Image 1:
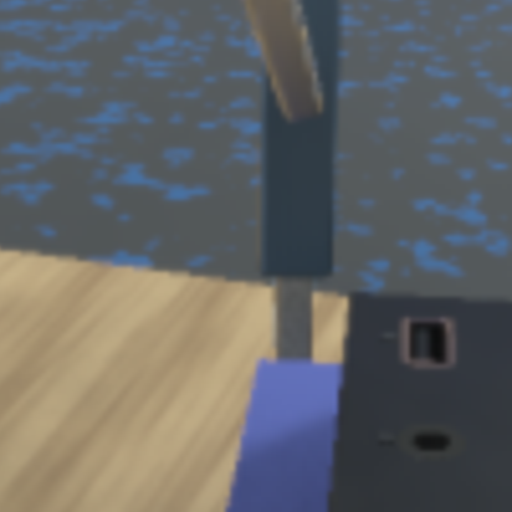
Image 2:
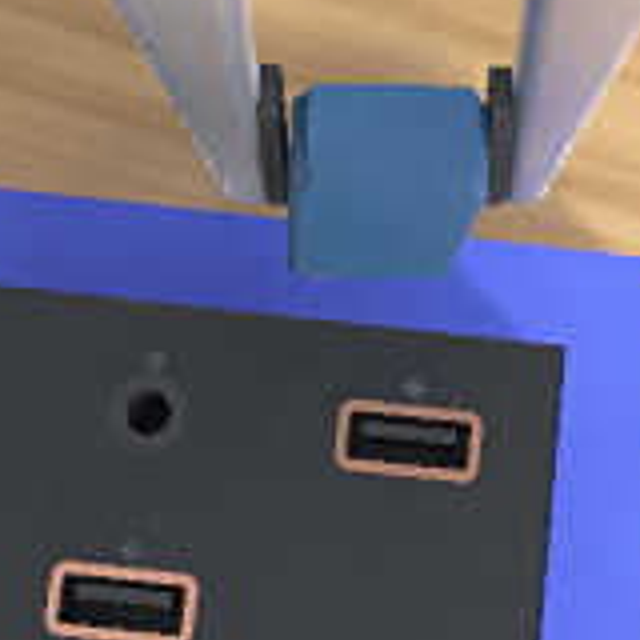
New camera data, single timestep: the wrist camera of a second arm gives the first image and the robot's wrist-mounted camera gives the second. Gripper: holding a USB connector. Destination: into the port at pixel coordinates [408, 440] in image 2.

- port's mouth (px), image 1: (428, 341)
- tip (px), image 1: (292, 343)
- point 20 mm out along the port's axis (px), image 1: (439, 203)
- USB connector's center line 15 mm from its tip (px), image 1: (294, 234)
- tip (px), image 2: (364, 256)
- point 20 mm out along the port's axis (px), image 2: (411, 420)
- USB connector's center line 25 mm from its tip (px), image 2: (376, 203)
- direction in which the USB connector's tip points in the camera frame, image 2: [-0.07, 0.24, 0.97]
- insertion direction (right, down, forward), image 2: [-0.02, 0.24, 0.97]
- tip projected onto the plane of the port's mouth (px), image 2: (364, 260)
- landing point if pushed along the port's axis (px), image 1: (291, 356)

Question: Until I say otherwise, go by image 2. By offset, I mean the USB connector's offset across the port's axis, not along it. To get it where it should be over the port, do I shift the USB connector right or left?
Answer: right

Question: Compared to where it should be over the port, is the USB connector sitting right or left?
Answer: left

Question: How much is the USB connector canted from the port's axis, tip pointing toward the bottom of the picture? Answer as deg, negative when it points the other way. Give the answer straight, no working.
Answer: 0

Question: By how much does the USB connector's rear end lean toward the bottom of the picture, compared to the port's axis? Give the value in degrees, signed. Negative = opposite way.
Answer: 0

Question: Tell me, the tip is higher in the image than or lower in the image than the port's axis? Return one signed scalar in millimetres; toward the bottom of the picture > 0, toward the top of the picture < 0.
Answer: -18.6

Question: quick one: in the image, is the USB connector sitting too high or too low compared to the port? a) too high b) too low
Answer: a

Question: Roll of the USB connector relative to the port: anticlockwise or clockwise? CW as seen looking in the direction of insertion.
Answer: anticlockwise

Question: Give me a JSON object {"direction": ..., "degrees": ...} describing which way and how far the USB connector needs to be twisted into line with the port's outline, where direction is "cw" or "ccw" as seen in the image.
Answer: {"direction": "cw", "degrees": 6}

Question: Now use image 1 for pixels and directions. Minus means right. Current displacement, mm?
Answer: 18.1 mm
